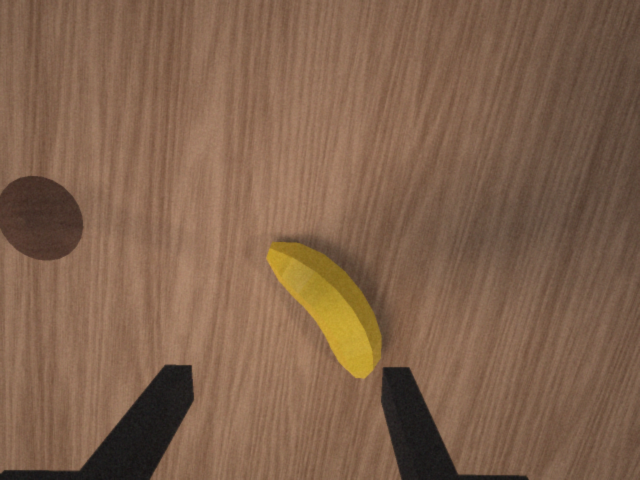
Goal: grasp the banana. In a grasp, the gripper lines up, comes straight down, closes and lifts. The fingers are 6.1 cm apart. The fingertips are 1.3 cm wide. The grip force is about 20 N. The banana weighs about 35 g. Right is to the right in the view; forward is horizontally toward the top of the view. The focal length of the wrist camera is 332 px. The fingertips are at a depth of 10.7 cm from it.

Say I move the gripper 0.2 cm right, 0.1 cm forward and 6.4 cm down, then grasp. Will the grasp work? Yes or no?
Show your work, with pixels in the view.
Open fingertips: (244, 303) and (363, 304)
Their height above the table: 1.6 cm
Way in: a finger hits the banana at (365, 320).
Answer: No

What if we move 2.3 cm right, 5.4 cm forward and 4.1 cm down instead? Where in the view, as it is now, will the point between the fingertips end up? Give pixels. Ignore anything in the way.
(350, 203)

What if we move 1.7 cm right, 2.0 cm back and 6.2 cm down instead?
(332, 343)

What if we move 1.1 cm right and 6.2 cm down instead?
(322, 306)

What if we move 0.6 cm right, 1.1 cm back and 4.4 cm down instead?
(310, 344)
